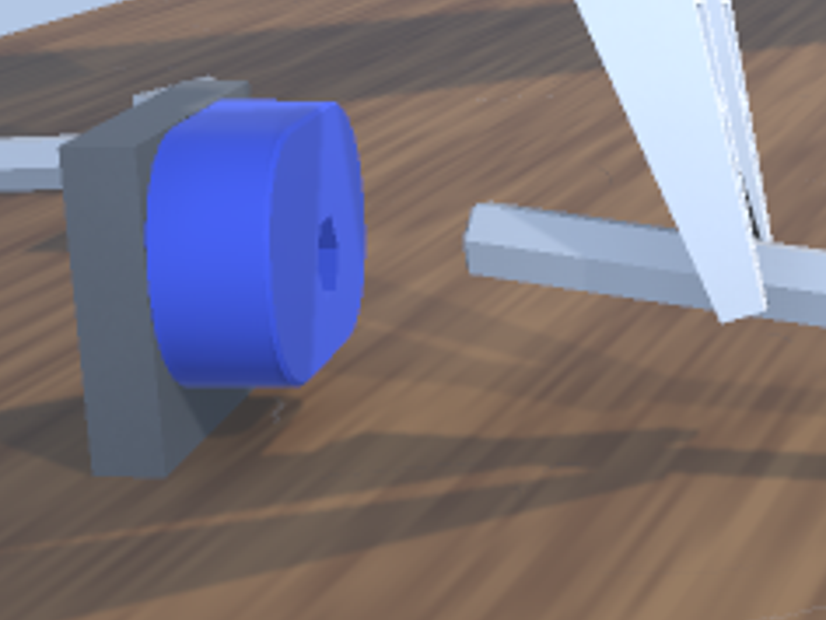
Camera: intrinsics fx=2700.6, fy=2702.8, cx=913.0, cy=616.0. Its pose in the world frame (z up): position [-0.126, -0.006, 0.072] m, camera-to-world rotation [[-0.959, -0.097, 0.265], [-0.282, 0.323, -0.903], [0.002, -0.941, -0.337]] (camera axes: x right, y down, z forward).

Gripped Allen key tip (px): (475, 237)
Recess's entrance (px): (328, 258)
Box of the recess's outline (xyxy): [317, 216, 338, 299]
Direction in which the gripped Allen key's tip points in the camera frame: [-0.97, -0.16, 0.18]
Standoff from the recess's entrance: 14.0 mm
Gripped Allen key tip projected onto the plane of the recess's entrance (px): (332, 235)

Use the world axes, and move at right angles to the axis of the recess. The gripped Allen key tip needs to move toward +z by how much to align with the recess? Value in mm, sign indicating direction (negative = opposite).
-1.7

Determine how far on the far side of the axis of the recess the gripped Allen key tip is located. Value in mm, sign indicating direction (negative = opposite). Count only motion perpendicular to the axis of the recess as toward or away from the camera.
2.0

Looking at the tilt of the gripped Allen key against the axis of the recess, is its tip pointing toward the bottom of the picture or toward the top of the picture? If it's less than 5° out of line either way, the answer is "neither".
Up

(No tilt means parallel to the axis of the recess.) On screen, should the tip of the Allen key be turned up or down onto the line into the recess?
down

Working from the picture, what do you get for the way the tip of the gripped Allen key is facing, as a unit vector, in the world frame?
[0.99, 0.05, 0.09]

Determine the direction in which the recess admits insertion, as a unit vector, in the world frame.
[0.97, 0.25, 0.00]

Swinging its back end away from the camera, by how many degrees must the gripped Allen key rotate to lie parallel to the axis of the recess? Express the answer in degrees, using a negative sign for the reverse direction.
10

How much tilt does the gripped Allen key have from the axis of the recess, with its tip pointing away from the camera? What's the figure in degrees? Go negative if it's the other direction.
10
